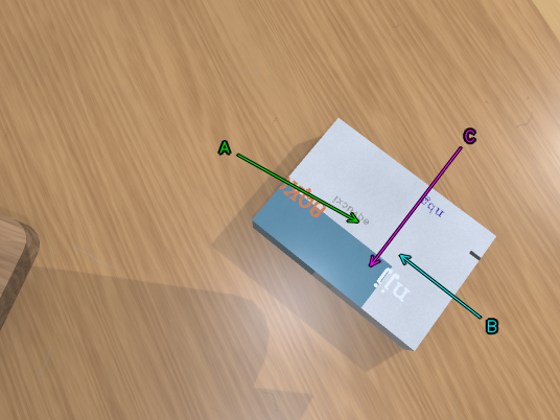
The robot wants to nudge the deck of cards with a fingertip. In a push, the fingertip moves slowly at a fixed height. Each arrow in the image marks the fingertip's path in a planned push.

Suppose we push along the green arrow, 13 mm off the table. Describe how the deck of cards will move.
It slides along with almost no turn.
